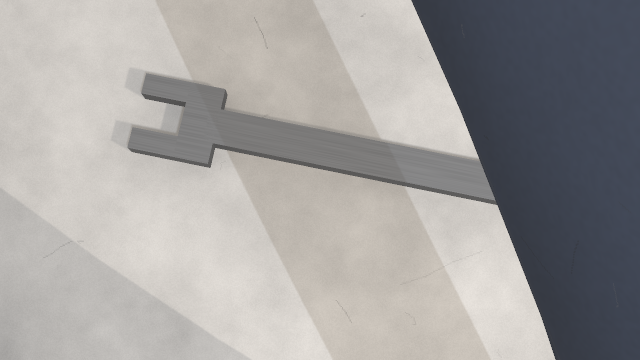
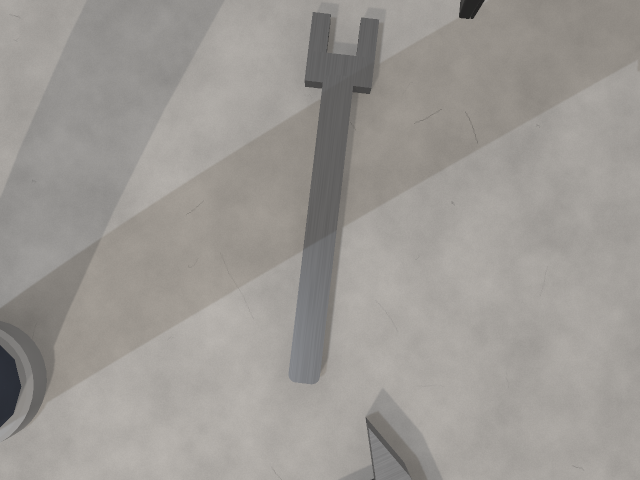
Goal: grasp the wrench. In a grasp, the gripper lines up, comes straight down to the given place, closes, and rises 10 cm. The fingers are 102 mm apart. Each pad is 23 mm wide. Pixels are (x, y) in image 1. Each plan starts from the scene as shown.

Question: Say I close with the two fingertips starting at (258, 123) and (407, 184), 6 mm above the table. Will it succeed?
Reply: No.

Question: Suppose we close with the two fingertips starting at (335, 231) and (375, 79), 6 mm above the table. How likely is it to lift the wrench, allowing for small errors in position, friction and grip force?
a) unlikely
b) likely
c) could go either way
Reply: b

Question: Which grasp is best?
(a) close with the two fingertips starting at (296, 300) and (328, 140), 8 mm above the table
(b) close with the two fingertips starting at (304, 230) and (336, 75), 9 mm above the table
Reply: (b)

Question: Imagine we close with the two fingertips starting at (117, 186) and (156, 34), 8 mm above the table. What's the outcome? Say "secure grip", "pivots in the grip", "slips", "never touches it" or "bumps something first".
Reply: pivots in the grip

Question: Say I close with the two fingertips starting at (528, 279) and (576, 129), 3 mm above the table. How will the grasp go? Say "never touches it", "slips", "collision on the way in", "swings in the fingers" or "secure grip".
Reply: swings in the fingers

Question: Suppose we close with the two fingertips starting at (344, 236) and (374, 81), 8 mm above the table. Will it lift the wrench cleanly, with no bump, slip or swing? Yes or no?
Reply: Yes

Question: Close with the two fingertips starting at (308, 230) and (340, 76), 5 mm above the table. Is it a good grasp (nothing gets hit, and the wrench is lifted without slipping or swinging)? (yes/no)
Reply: yes

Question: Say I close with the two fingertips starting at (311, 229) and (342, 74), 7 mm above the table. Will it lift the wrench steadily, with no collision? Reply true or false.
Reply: true

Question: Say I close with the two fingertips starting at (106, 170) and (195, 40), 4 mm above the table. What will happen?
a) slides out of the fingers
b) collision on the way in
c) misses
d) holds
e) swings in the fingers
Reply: e
